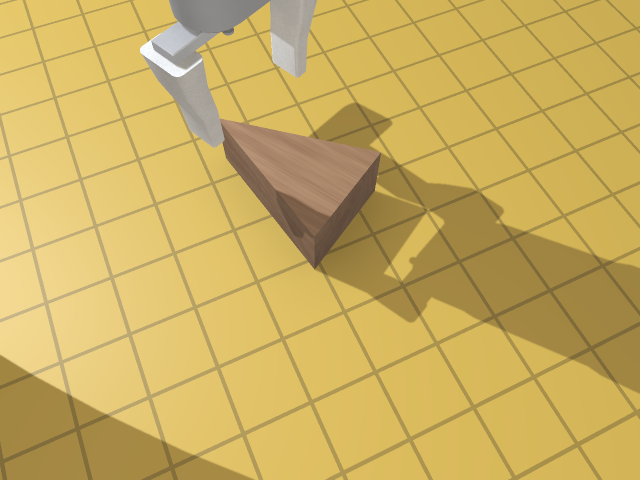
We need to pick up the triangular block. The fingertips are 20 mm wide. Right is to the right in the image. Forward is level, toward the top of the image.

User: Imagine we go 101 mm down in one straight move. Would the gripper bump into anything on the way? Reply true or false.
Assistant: true
